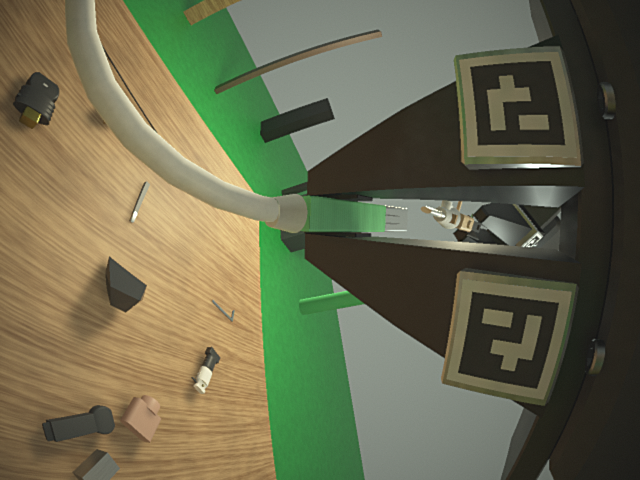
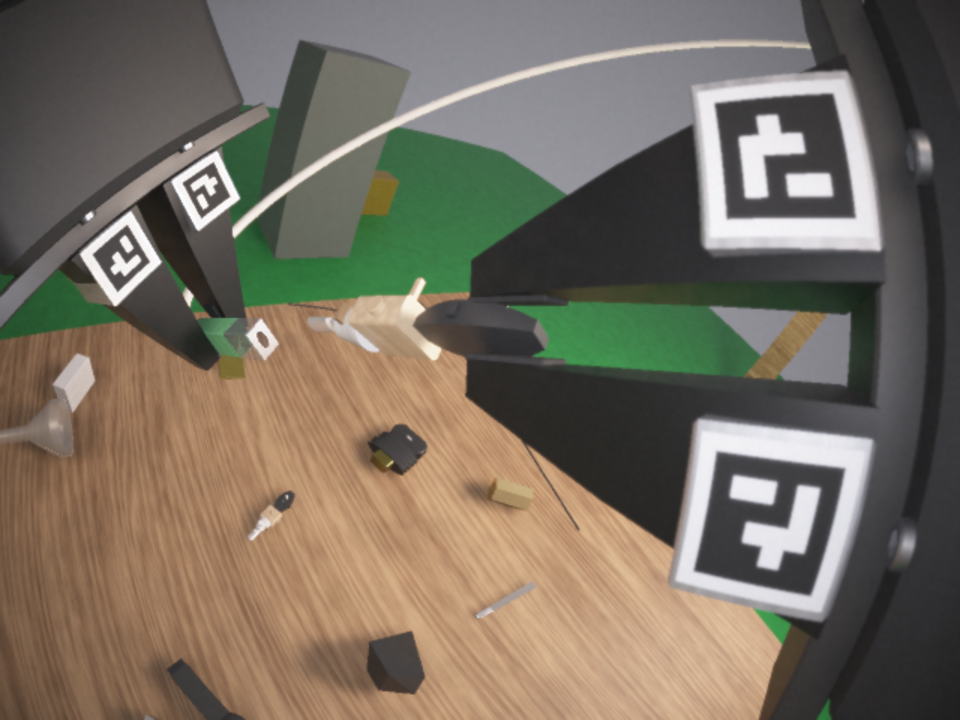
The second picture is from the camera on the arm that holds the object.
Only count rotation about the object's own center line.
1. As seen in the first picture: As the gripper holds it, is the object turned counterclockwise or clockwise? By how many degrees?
Counterclockwise, 30.9 degrees
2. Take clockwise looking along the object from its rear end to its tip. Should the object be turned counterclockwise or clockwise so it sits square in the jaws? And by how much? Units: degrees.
Counterclockwise, 30.9 degrees
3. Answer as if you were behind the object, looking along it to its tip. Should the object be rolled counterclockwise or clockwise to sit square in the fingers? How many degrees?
Counterclockwise, 30.9 degrees
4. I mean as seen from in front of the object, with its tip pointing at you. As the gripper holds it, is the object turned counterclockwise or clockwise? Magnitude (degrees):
Counterclockwise, 30.9 degrees
